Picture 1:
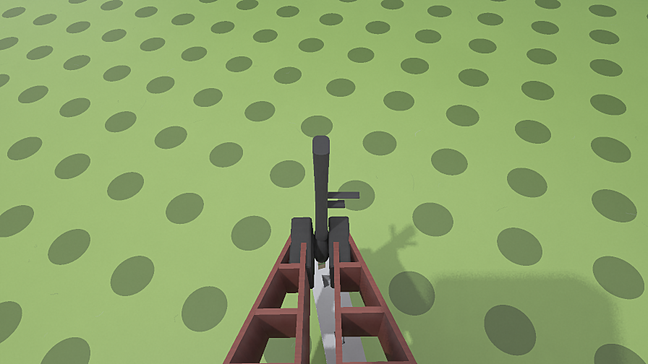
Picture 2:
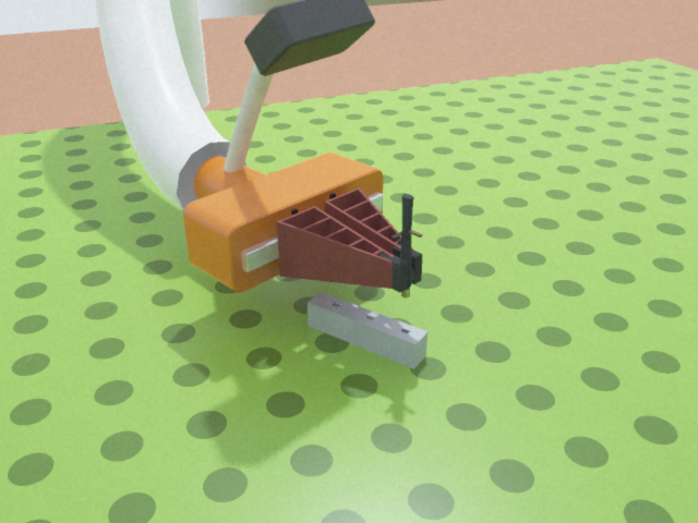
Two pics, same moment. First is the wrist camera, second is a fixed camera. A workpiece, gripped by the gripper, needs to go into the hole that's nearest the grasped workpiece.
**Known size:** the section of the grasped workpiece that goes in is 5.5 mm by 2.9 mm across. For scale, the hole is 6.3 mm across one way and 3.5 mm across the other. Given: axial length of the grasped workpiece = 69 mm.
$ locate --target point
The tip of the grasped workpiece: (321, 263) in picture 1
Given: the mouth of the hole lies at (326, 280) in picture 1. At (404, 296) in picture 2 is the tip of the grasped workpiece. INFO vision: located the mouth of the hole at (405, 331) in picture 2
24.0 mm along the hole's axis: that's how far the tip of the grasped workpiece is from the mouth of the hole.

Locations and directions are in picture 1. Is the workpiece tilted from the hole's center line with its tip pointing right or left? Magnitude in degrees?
left, 3°
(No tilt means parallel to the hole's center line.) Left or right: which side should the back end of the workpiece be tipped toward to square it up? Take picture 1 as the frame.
Left
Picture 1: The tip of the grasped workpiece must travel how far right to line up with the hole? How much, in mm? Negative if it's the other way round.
1
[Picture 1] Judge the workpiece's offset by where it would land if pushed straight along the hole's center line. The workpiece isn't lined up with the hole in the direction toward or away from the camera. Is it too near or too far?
Too near
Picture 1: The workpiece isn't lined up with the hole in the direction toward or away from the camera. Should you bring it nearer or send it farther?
Farther
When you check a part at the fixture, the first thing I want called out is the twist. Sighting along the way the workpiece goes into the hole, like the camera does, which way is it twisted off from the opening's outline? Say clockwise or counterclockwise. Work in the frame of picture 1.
clockwise
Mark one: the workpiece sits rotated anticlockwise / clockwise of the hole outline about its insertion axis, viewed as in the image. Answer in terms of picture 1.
clockwise
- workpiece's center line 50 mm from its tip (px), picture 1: (321, 188)
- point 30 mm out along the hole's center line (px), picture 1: (323, 250)
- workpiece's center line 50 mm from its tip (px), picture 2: (406, 225)
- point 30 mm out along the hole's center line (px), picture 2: (407, 290)
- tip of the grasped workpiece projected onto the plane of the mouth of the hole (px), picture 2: (403, 328)
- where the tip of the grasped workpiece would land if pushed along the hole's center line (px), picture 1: (324, 286)
